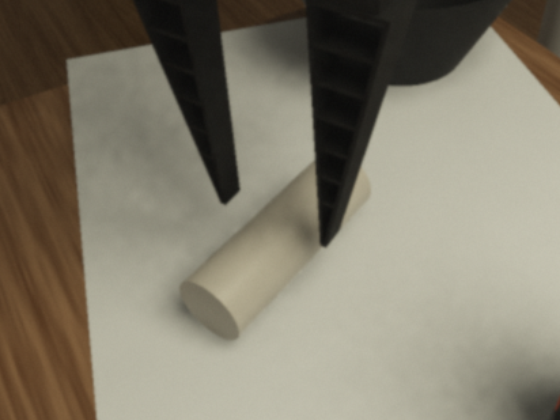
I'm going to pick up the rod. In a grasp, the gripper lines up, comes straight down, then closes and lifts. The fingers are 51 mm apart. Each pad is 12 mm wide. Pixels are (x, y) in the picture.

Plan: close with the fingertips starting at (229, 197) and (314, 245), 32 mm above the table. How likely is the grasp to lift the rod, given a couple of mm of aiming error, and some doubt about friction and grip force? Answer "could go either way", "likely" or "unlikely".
unlikely
